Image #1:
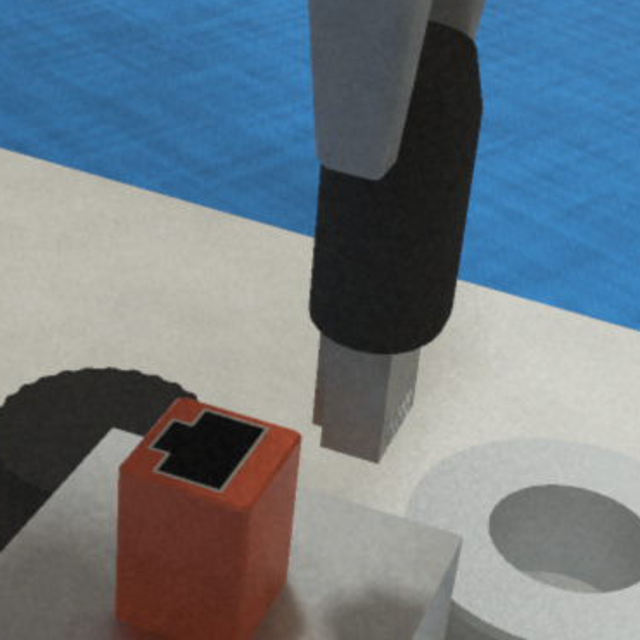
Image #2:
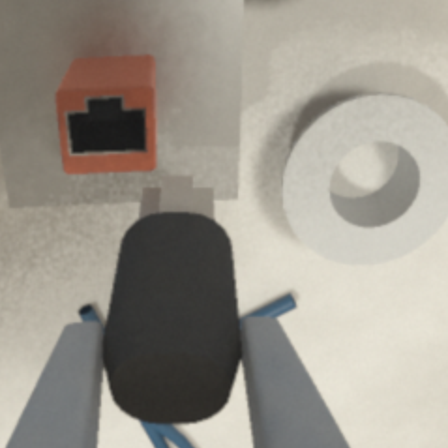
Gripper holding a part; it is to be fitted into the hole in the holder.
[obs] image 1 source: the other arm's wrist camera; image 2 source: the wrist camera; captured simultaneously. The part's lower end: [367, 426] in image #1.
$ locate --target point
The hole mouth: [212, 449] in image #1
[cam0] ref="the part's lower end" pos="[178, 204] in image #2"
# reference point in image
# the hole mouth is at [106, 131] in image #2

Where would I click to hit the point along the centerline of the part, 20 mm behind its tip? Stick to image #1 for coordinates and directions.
[385, 270]
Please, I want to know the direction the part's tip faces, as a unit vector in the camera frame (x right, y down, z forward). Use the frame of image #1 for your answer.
[-0.07, 0.80, 0.60]
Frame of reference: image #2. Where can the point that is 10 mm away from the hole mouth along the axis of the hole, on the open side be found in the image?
[101, 156]
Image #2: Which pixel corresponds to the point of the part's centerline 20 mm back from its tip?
[175, 270]
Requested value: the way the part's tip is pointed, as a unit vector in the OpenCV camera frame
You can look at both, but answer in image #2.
[0.03, -0.61, 0.79]
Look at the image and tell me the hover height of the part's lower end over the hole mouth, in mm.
0.4
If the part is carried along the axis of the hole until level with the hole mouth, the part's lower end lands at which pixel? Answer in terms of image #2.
[178, 202]
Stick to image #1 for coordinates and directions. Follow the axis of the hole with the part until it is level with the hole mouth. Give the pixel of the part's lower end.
[366, 429]
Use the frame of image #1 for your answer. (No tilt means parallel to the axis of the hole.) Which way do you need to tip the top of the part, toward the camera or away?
away
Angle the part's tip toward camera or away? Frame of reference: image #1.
toward
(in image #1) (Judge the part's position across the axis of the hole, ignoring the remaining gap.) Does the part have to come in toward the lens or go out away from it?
in
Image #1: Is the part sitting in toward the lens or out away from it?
out
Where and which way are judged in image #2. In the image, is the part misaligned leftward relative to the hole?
No
